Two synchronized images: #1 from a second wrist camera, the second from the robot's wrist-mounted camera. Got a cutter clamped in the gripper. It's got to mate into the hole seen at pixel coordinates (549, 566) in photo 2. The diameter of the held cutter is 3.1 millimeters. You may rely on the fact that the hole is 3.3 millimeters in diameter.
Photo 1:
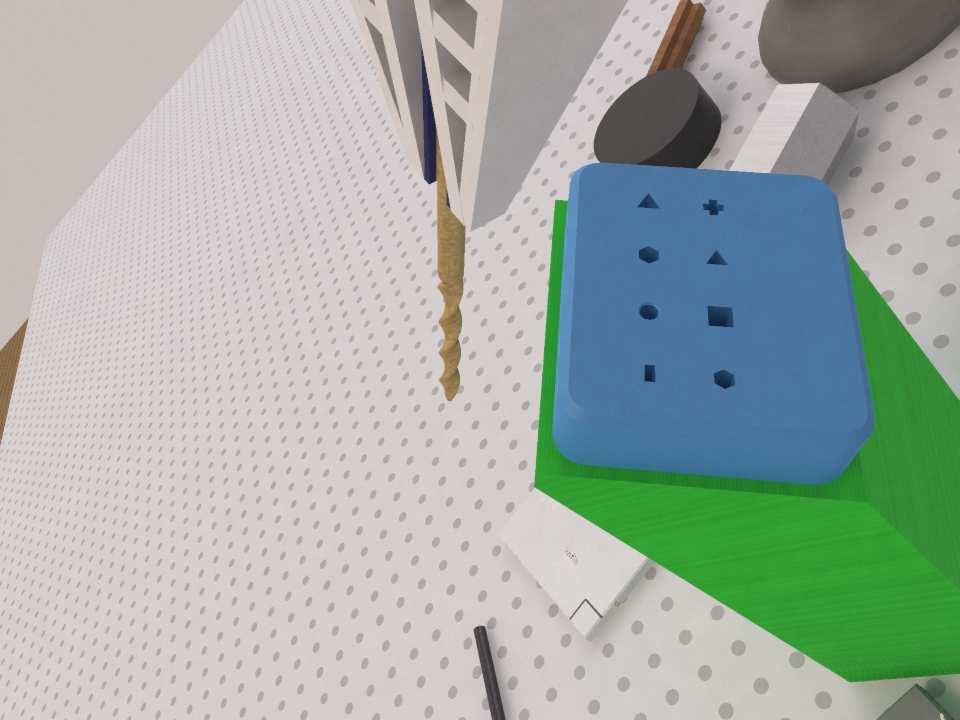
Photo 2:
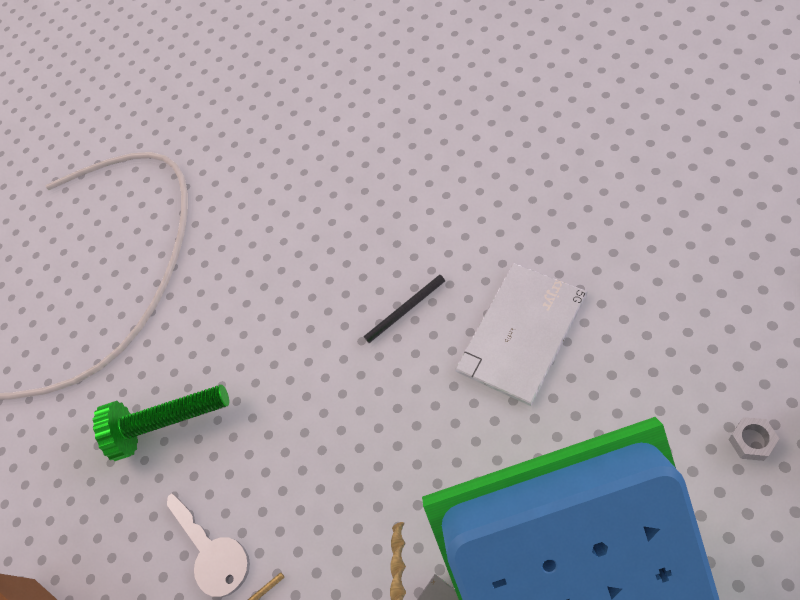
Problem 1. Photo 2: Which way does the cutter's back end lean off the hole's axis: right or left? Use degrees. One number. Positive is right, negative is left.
-3
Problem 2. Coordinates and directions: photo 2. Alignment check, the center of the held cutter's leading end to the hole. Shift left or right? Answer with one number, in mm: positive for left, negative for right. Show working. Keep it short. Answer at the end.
Leading end at [398, 525], hole at [549, 566]
Gap along the axis ≈ 14.7 mm
Pushed straight in, it lands at [396, 493]
Its miss has a component of 130.2 px left
Scale that way ≈ 4.19 px/mm
Offset = 130.2 / 4.19 = 31.1 mm
Answer: -31.1
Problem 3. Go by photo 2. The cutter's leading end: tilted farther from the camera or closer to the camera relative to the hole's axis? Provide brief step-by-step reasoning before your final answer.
If it were straight, the cutter would be seen about 29° from end-on
It's seen about 33° from end-on
Its back end leans 33 - 29 = 4° farther from the camera, so its leading end points closer to the camera
Answer: Closer
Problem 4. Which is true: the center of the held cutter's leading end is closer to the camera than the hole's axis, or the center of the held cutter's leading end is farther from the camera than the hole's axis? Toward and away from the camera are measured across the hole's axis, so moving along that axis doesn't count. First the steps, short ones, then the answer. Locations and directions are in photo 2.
Photo 2: leading end at [398, 525], hole at [549, 566]
Photo 1: leading end at [449, 391], hole at [649, 311]
Let g be the gap along the axis, d the offset away from photo 2's camera, and s the offset to the right in photo 2
s ≈ -31.0 mm
In photo 2 it looks -18.5 mm out along the axis: 0.57 g + 0.82 d + 0.12 s = -18.5
In photo 1 it looks -24.7 mm across the axis (right is positive): 0.99 d - 0.11 s = -24.7
Solving: g = 14.9 mm, d = -28.4 mm
Answer: Closer
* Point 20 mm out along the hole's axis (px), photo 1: [669, 234]
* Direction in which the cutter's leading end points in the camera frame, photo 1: [-0.04, 0.50, 0.86]
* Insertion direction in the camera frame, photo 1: [0.01, 0.55, 0.83]
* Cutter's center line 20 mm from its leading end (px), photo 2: [398, 586]
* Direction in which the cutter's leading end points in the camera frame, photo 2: [0.00, -0.27, 0.96]
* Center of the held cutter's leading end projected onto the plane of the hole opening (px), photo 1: [452, 440]
